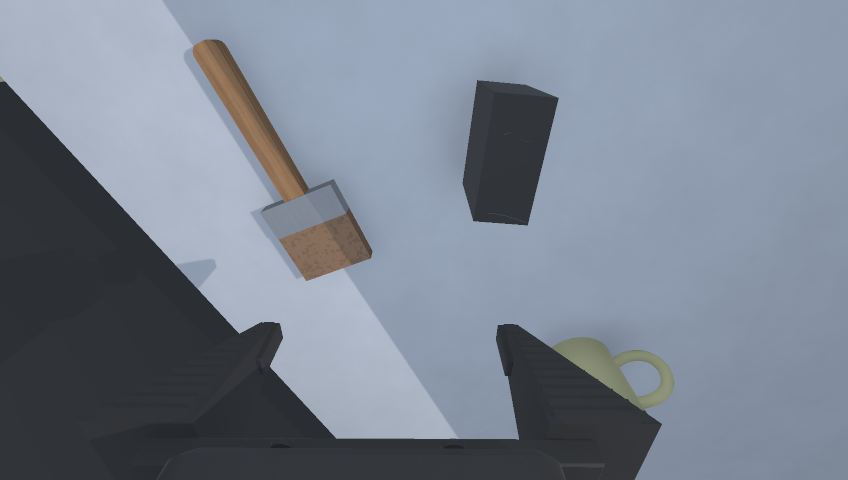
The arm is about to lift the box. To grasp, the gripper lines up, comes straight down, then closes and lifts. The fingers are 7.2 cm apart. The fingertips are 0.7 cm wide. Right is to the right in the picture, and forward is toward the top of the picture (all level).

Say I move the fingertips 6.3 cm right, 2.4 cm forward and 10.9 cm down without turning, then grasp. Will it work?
No.

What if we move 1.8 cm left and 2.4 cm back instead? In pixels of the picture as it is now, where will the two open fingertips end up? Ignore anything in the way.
(245, 380) and (441, 381)

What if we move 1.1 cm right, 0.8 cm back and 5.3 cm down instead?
(345, 266) and (497, 268)

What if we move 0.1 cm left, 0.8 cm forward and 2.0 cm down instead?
(292, 275) and (485, 277)

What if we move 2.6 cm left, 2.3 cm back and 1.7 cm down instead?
(240, 345) and (418, 346)
